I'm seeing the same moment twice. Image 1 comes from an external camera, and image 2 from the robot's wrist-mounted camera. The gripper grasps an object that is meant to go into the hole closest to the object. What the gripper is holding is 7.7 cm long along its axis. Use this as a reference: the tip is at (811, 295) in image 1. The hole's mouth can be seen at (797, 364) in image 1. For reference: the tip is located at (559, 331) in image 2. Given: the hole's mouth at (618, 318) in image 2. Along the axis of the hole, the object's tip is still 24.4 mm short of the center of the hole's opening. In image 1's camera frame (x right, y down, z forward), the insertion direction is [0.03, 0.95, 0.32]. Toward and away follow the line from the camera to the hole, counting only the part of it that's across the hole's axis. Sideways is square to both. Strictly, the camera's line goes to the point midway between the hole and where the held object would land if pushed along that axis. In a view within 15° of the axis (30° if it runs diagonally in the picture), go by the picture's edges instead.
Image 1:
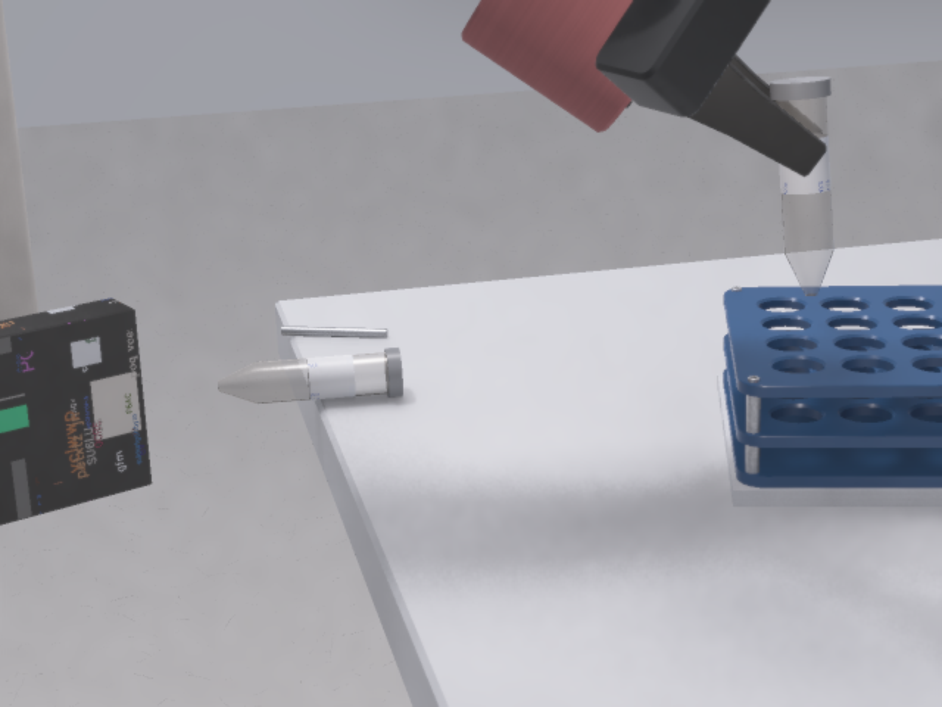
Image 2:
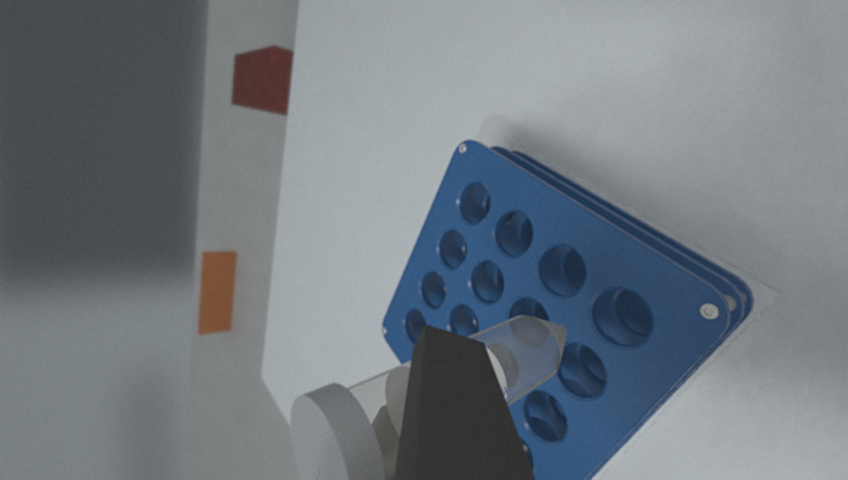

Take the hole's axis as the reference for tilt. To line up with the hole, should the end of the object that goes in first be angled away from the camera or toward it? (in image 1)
away
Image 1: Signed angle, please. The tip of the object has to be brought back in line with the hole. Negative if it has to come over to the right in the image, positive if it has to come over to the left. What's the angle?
4°
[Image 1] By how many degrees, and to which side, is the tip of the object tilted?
4° to the right
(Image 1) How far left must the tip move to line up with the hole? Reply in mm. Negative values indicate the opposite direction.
4.2
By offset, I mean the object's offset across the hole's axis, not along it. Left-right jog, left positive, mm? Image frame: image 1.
4.2 mm
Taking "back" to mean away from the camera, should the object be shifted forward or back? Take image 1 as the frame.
forward
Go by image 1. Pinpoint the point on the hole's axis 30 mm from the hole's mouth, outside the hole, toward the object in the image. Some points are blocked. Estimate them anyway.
(799, 284)
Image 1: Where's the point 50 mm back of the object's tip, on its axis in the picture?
(804, 156)
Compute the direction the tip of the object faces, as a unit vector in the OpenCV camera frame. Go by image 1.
[0.09, 0.97, 0.23]
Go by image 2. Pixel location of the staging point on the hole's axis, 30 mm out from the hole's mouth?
(572, 333)
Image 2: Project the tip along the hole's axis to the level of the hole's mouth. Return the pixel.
(597, 319)
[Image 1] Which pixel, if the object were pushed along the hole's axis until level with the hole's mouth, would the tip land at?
(809, 359)
